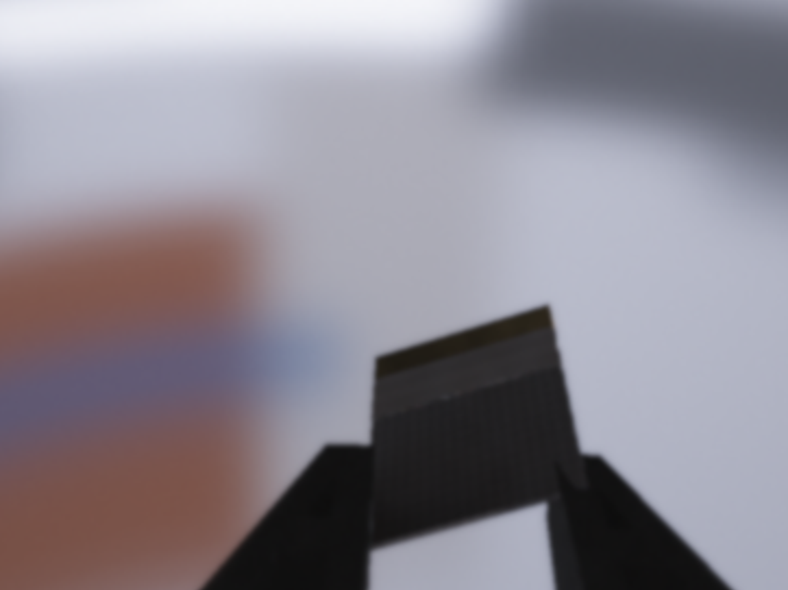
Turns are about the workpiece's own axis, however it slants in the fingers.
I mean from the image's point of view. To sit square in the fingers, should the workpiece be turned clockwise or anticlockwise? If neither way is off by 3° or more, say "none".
Clockwise
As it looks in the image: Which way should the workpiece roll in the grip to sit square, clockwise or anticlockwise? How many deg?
23° clockwise
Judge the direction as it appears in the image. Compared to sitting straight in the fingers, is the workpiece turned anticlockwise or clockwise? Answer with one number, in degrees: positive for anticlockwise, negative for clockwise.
23
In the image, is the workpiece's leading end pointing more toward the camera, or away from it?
Away
